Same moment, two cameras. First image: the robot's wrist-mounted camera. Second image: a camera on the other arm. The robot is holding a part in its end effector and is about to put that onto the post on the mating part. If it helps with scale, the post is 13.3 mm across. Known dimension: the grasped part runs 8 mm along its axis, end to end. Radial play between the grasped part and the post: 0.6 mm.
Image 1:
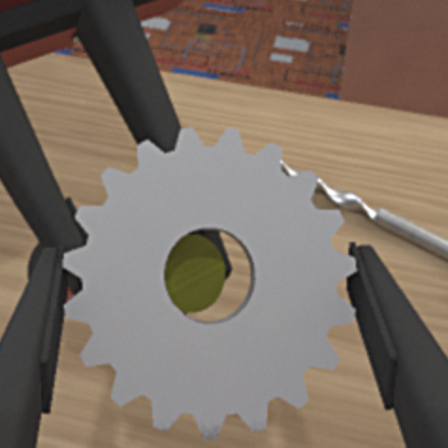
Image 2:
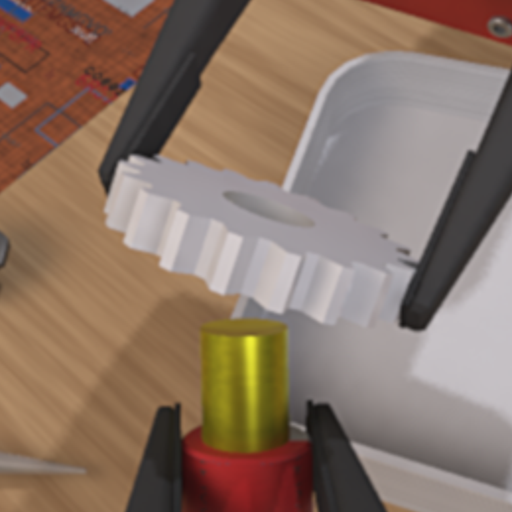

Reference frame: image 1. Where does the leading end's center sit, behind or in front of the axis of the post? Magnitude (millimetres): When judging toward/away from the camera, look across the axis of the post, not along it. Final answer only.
In front, 1.6 mm
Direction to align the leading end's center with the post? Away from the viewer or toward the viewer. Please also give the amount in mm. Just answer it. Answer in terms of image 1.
Away, 1.6 mm
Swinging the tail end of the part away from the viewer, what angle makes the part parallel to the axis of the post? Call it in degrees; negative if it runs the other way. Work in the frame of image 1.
21
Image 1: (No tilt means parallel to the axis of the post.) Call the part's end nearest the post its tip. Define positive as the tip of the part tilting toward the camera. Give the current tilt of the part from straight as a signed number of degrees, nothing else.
-21
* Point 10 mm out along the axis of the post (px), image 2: [242, 260]
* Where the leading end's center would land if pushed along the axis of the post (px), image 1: [183, 273]
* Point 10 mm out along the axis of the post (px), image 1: [214, 273]
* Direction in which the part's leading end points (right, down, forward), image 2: [-0.31, 0.94, 0.13]
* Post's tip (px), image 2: [243, 327]
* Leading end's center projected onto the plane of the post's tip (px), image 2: [254, 327]
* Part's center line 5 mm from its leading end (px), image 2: [263, 226]
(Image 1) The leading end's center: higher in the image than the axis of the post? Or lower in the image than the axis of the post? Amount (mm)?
Lower, 0.2 mm
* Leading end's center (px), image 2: [252, 257]
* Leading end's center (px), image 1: [207, 274]
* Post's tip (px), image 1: [191, 273]
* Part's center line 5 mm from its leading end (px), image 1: [208, 274]
